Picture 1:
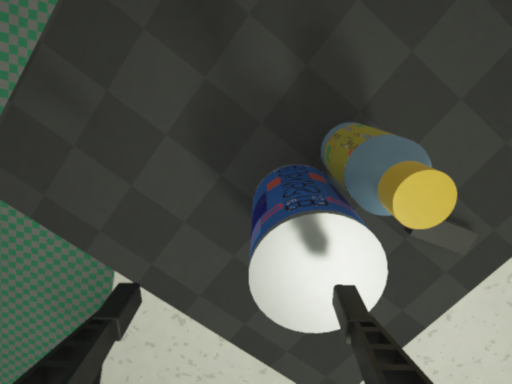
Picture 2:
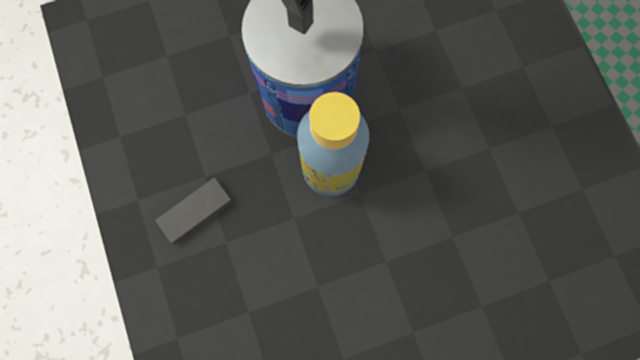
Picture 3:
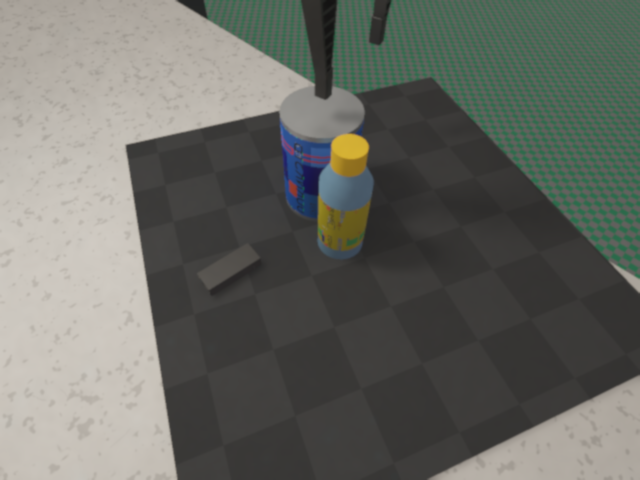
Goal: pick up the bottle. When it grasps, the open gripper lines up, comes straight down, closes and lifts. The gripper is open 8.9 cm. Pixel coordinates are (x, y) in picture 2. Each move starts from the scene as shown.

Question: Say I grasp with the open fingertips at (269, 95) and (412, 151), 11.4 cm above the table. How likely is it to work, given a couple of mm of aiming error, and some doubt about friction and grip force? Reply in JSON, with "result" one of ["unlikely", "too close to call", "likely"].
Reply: {"result": "likely"}

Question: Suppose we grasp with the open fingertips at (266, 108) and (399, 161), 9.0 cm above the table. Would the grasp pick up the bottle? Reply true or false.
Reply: true

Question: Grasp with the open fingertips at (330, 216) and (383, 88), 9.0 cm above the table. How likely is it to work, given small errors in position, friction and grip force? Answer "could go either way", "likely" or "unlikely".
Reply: unlikely

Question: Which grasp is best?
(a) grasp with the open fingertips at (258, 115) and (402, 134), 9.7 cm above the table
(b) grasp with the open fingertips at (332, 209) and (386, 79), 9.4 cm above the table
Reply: (a)

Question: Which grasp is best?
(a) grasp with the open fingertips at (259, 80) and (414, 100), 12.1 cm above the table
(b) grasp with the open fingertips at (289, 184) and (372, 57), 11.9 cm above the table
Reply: (b)

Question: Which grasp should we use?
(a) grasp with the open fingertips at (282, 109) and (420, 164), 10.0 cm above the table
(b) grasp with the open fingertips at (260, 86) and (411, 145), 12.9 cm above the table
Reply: (a)

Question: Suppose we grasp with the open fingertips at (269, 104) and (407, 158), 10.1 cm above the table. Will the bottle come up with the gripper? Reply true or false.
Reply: true
